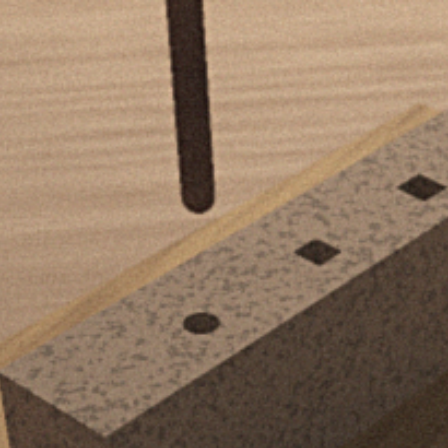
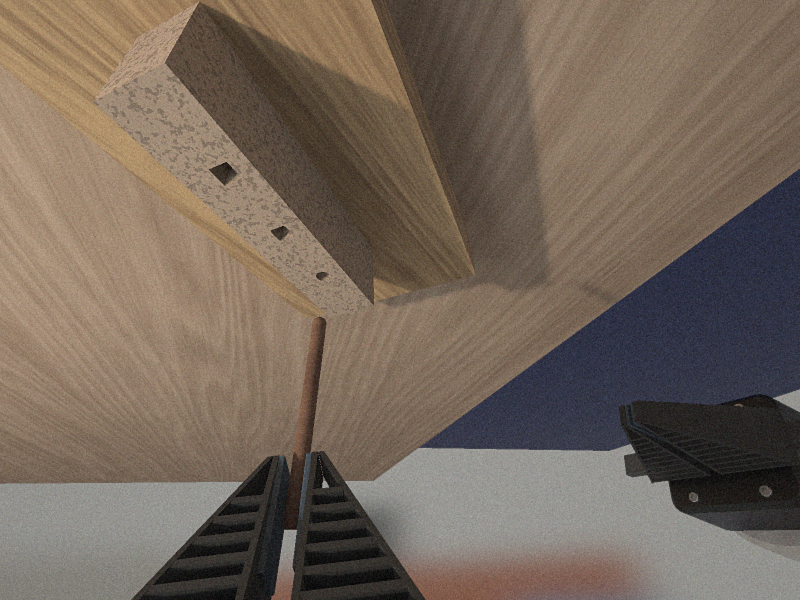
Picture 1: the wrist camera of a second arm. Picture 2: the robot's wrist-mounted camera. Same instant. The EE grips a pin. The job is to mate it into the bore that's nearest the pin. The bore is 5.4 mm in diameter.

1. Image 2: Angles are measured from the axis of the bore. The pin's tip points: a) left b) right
b
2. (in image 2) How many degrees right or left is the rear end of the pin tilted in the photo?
3° left.
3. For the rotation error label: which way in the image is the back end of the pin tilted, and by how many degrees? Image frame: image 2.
Left, 3°
